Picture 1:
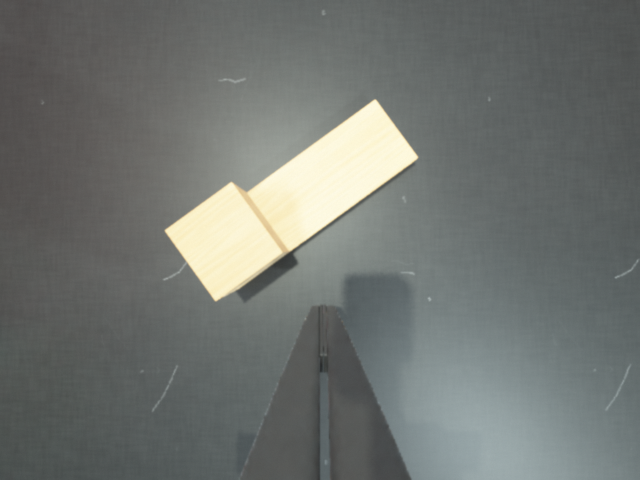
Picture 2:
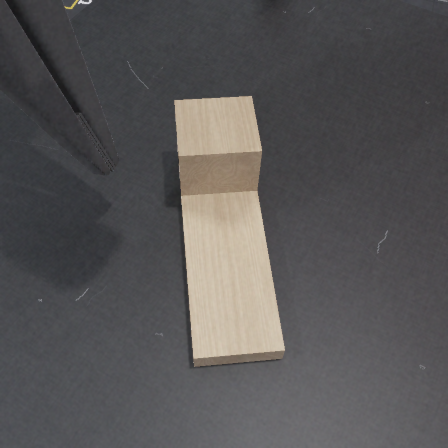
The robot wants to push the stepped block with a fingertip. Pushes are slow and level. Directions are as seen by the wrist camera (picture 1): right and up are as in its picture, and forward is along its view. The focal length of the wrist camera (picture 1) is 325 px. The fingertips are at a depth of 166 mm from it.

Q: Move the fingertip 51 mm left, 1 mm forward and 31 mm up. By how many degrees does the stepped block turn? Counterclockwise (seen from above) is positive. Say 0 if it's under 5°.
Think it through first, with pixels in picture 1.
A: The push goes from (323, 312) to (222, 250).
In picture 1, it goes mostly left.
The center of mass is at (272, 216). Projected to the push's height, it's at (267, 213).
The push's line passes below the center of mass.
Pushing left, below the center of mass, turns it clockwise.
Answer: -21

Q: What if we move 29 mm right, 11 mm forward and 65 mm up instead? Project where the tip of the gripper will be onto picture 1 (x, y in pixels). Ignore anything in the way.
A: (375, 188)

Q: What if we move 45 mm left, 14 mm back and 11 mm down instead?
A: (227, 341)

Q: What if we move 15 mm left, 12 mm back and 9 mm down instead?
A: (290, 337)

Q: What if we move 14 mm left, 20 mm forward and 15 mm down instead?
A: (297, 329)
